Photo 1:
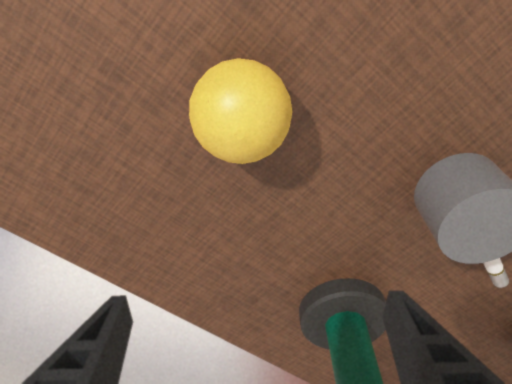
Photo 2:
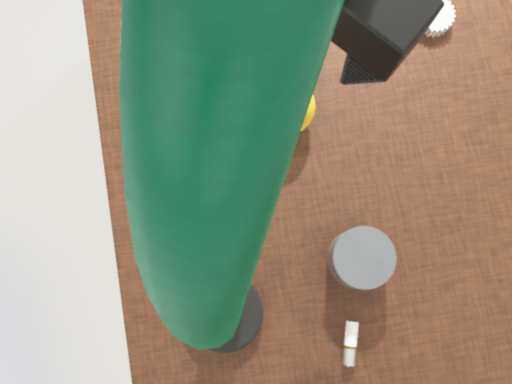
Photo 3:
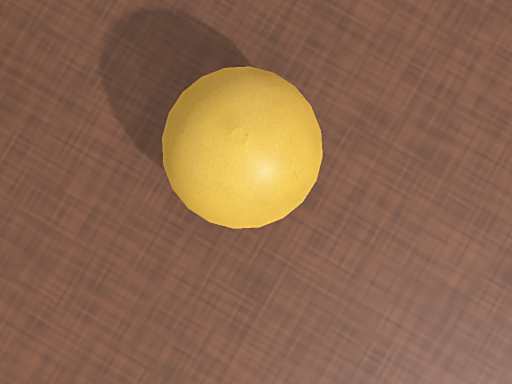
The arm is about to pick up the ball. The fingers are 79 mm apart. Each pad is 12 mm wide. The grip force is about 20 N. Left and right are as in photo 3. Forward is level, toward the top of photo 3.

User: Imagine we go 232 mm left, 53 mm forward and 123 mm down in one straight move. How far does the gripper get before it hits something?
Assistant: All the way
